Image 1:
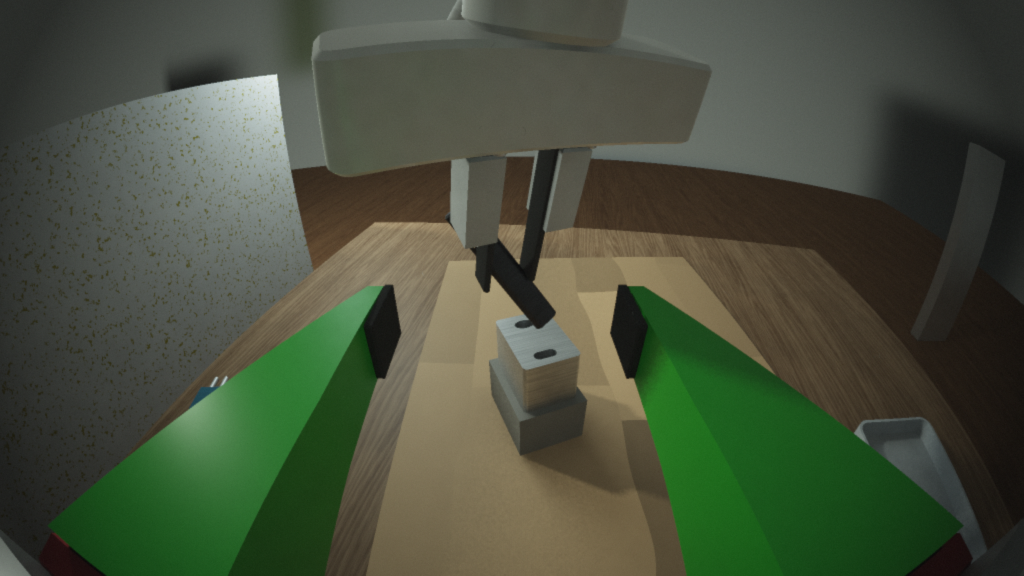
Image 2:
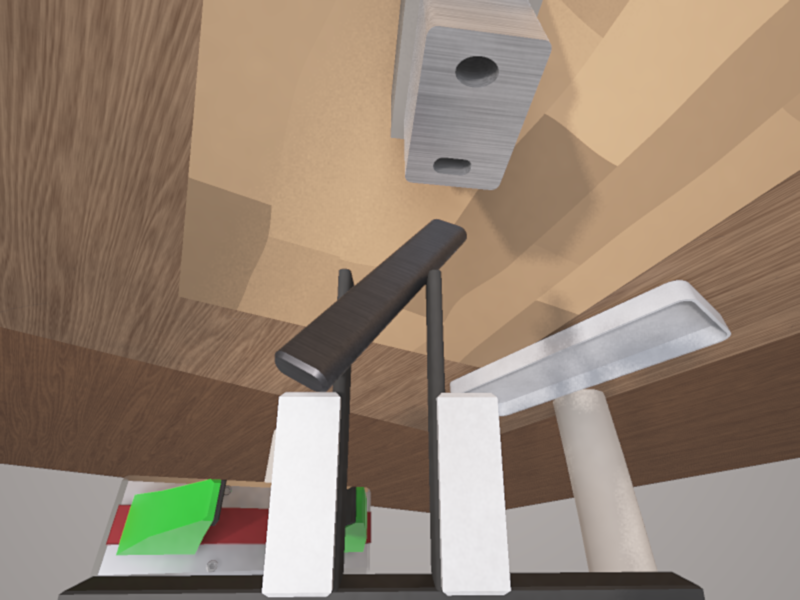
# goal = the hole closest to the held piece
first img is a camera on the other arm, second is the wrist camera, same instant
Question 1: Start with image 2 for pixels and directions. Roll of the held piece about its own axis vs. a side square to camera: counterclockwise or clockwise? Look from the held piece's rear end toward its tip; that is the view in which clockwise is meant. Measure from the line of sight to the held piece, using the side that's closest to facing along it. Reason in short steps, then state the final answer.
Across its tip, its midline runs from [432, 225] to [465, 236]
Square to the camera, that would run from [436, 217] to [460, 243]
So it's rolled about 32° counterclockwise
=> counterclockwise
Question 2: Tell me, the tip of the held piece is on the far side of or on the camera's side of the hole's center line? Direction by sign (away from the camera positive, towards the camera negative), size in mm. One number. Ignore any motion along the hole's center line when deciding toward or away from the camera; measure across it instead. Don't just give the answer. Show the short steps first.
Image 2: tip at [448, 230], hole at [452, 166]
Image 1: tip at [546, 320], hole at [545, 354]
Let g be the gap along the axis, d the offset away from image 2's camera, and s the offset to the right in image 2
s ≈ -3.8 mm
In image 2 it looks 19.1 mm out along the axis: 0.59 g + 0.8 d + 0.02 s = 19.1
In image 1 it looks 16.9 mm out along the axis: 0.77 g - 0.46 d + 0.43 s = 16.9
Solving: g = 26.6 mm, d = 4.3 mm
=> 4.3
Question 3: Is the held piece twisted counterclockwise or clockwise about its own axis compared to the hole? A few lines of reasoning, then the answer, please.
Across its tip, its midline runs from [432, 225] to [465, 236]
Matched to the hole, that would run from [433, 223] to [464, 237]
So it's rolled about 5° counterclockwise
=> counterclockwise
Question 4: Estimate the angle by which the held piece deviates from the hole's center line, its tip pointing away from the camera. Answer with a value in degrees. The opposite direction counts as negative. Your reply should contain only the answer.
24
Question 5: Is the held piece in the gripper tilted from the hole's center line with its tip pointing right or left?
right
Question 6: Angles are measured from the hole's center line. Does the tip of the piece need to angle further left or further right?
Further left
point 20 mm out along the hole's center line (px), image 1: [546, 324]
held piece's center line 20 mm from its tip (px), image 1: [523, 292]
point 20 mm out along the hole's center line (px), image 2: [457, 204]
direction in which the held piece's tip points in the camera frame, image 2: [0.49, -0.50, 0.71]
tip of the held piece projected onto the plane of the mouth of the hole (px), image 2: [442, 178]
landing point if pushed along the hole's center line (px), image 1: [545, 360]
